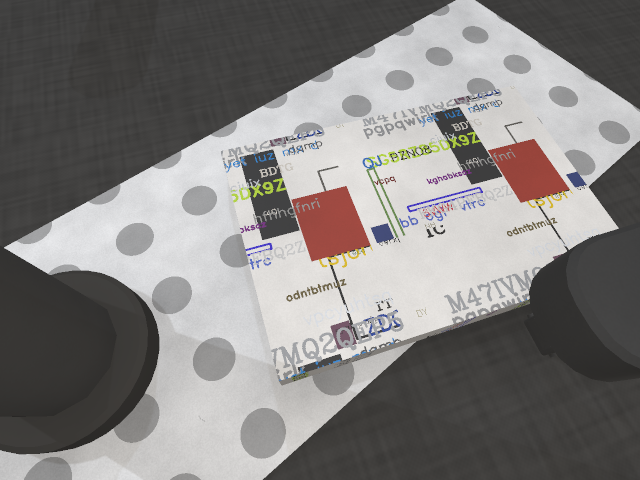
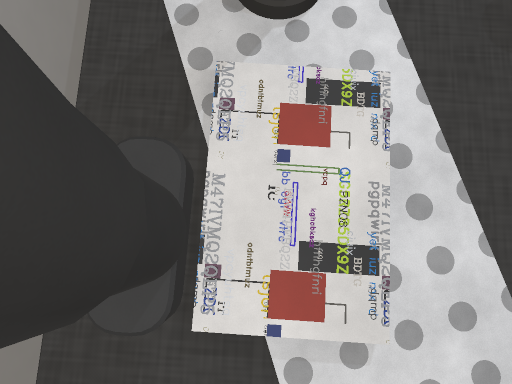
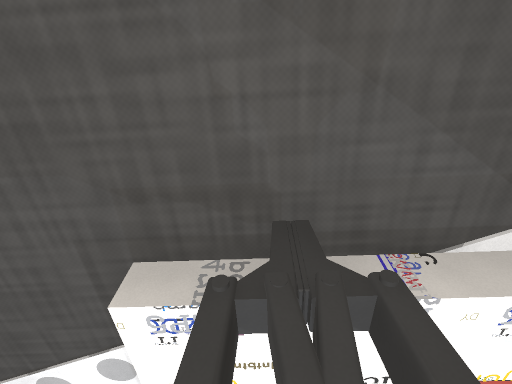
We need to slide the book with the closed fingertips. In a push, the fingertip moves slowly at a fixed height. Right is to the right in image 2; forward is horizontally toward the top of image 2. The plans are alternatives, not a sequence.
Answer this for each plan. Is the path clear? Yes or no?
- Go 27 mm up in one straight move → Yes
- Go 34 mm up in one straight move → Yes
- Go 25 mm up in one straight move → Yes
